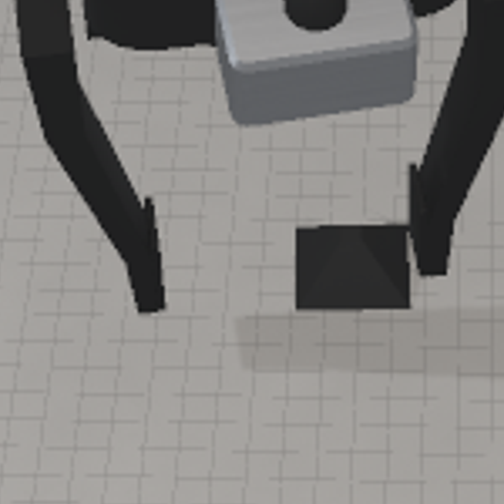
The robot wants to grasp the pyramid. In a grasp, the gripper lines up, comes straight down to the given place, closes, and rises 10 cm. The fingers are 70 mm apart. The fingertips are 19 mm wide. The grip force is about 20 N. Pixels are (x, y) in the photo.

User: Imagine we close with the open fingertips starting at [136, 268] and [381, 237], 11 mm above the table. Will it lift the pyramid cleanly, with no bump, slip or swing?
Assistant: No
